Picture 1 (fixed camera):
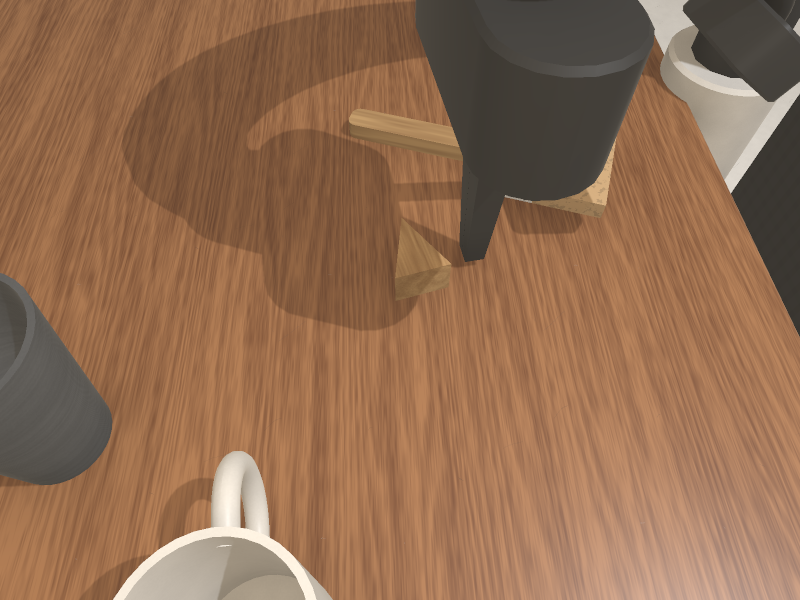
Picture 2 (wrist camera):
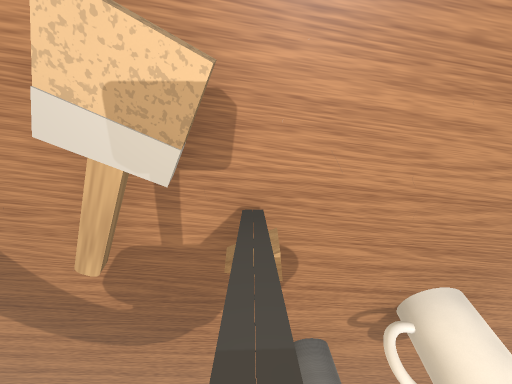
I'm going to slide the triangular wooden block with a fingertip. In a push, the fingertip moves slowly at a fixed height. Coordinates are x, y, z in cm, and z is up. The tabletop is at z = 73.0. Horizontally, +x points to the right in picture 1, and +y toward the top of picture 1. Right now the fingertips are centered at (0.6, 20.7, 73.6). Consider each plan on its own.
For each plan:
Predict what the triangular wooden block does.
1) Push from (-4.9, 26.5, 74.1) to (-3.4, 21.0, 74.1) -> It slides along with almost no turn.
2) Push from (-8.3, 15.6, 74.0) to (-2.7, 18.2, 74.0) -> It slides, and turns counterclockwise by about 40° (seen from above).
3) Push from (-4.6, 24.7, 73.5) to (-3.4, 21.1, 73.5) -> It slides along with almost no turn.
